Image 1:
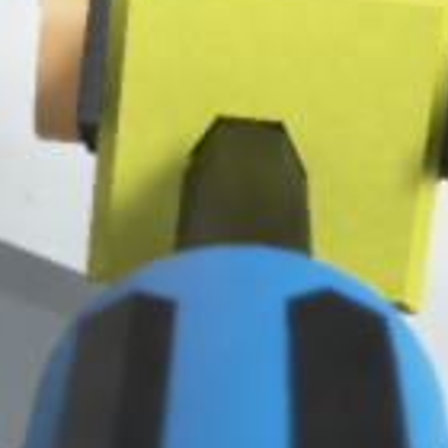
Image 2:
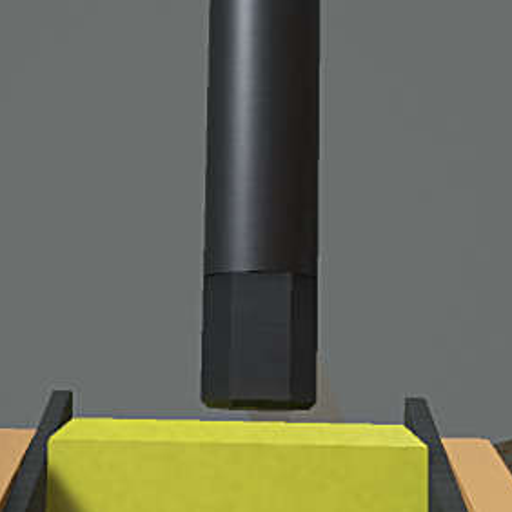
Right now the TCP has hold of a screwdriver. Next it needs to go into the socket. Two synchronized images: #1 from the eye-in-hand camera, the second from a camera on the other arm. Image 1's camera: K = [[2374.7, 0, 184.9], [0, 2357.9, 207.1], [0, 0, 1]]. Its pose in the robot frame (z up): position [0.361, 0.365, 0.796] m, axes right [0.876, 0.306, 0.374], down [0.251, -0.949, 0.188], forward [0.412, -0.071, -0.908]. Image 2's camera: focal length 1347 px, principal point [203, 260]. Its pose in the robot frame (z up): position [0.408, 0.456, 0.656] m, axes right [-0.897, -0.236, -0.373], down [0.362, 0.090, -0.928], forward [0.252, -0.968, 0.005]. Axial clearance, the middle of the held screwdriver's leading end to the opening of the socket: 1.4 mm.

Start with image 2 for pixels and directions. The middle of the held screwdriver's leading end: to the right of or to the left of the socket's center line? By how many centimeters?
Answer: 0.0 cm
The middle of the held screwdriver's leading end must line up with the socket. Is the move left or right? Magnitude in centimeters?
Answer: 0.0 cm
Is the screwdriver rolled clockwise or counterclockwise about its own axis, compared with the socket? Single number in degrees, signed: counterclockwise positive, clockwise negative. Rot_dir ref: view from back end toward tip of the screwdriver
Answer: 0
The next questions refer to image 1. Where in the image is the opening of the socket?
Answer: [244, 171]
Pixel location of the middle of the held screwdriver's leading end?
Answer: [245, 176]
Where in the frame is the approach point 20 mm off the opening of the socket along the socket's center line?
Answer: [242, 264]
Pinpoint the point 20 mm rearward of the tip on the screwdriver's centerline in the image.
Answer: [243, 271]
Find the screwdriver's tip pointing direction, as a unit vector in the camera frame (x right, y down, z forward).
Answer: [0.03, -0.31, 0.95]
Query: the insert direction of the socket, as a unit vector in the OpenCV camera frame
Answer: [0.03, -0.31, 0.95]
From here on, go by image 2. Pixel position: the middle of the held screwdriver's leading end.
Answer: [258, 409]
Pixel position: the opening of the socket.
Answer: [259, 427]
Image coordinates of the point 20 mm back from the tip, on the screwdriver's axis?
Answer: [262, 152]
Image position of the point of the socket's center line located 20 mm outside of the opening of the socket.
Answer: [263, 170]
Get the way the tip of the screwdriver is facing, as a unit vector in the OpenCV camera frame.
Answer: [-0.02, 0.99, -0.15]
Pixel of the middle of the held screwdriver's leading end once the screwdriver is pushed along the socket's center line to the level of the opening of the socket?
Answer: [258, 427]
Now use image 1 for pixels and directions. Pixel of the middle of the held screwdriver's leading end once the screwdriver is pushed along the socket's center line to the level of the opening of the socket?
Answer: [245, 170]
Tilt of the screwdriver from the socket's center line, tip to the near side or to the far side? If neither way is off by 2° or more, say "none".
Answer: none
